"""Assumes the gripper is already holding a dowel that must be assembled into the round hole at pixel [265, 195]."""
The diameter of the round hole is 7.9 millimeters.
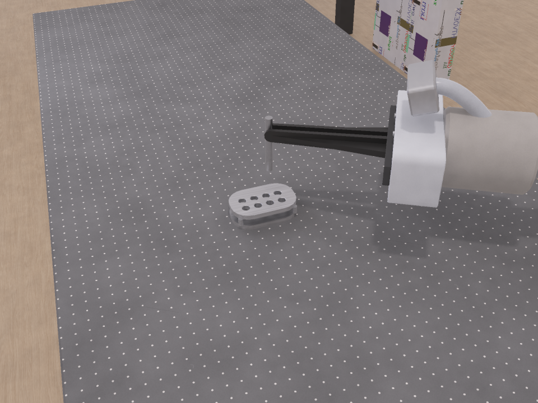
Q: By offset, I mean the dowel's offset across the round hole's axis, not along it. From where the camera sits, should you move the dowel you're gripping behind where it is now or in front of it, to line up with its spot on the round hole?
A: In front
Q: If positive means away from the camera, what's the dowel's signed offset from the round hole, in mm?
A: +8 mm
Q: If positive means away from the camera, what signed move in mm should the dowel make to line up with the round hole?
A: -8 mm
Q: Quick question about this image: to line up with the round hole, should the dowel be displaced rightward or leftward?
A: It should be displaced leftward.
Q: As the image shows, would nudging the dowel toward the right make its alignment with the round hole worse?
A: Yes
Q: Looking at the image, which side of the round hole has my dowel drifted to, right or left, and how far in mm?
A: Right, 4 mm
